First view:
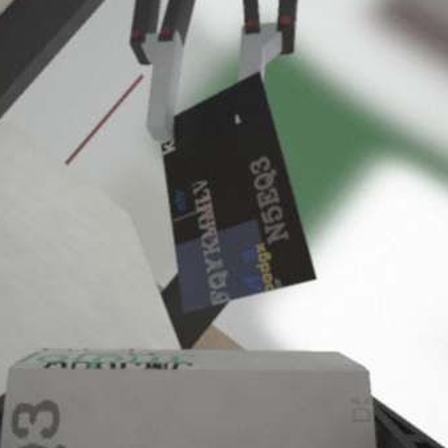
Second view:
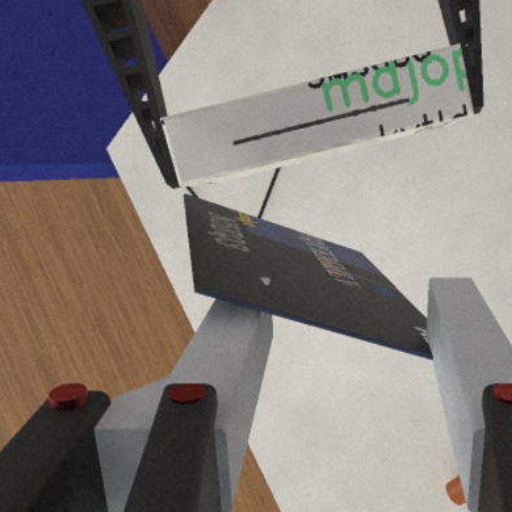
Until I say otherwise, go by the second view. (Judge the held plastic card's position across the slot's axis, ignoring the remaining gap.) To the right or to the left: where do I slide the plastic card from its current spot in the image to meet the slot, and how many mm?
To the right, 13.1 mm

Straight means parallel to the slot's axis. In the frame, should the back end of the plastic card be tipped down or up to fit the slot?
up

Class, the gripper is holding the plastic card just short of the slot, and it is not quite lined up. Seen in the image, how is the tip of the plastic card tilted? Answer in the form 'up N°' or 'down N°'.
up 9.3°

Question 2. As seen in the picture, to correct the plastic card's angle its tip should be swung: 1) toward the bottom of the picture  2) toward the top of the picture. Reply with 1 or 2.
1

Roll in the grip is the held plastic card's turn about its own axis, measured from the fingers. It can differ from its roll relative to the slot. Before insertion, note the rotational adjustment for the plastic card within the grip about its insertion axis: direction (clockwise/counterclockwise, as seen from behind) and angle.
Counterclockwise, 21.6°

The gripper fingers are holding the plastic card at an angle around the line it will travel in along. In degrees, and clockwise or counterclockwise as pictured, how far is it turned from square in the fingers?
21.6 degrees, clockwise

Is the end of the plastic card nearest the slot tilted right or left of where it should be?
left

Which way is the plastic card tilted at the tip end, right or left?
Left

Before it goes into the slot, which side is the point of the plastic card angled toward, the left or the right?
It's angled toward the left.

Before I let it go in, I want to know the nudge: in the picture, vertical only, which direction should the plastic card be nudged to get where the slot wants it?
Up

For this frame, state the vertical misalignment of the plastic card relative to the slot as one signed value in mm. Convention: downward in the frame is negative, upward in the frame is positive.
-29.9 mm

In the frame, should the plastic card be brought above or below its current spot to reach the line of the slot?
Above

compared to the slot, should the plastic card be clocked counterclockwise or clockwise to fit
counterclockwise

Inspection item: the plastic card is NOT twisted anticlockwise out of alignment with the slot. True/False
True

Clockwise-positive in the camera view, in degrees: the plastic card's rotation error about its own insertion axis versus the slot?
33.9°
